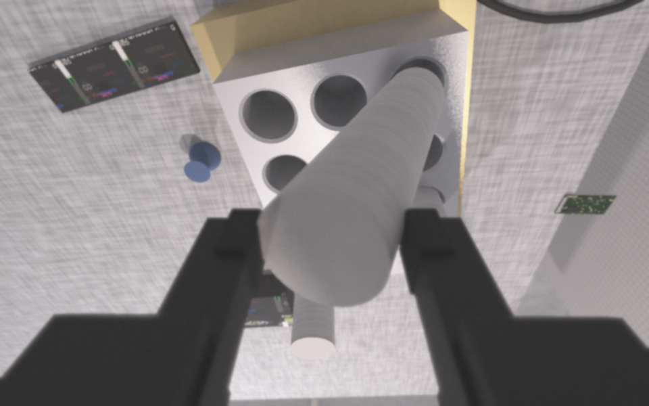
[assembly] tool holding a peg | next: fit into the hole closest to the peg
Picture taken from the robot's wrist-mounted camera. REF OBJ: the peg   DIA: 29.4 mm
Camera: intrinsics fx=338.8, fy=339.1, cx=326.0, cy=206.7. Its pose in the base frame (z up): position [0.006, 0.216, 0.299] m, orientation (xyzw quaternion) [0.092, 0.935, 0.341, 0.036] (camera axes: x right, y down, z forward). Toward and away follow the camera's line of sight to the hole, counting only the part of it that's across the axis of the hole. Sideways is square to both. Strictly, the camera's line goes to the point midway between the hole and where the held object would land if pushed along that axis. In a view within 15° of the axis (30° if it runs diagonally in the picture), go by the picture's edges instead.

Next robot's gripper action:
Swing the peg's back end 13 degrees right and 18 degrees away from the camera, pivoting on its tip. Shift the peg 3.3 mm right and 4.6 mm away from the camera. Then push it straight in.
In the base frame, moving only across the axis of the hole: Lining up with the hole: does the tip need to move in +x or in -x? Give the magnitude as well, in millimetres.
-x, 4.8 mm
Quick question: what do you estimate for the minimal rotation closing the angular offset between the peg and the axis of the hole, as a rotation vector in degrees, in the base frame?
[-11, -19, 0]
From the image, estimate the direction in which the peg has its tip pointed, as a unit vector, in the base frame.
[-0.32, 0.19, -0.93]
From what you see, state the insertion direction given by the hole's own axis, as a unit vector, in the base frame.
[0.00, 0.00, -1.00]
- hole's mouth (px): (416, 89)
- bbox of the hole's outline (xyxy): [388, 60, 445, 115]
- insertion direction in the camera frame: [0.00, -0.64, 0.76]
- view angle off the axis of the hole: 25 degrees
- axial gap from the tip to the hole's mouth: 17.5 mm
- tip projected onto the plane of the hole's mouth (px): (407, 85)
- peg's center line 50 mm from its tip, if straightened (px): (438, 148)
